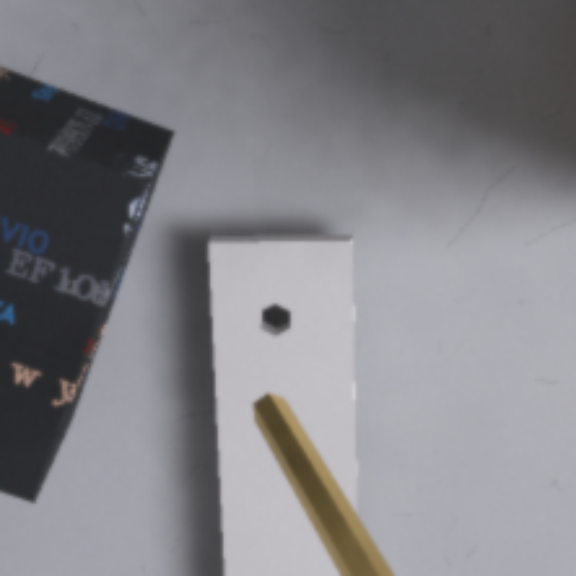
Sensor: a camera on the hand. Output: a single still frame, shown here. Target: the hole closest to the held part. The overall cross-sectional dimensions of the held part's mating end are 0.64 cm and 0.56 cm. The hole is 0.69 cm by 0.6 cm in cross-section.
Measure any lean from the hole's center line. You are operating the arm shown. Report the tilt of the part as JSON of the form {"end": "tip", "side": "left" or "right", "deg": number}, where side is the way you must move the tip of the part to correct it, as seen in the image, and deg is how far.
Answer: {"end": "tip", "side": "right", "deg": 17.5}
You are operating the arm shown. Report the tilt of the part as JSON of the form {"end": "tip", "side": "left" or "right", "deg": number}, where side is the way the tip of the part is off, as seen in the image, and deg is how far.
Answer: {"end": "tip", "side": "left", "deg": 17.5}
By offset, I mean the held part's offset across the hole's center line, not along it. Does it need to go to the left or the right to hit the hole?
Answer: left
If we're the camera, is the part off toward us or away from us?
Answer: away from us
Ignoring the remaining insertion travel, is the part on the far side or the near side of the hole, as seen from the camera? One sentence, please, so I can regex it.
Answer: It is on the far side.
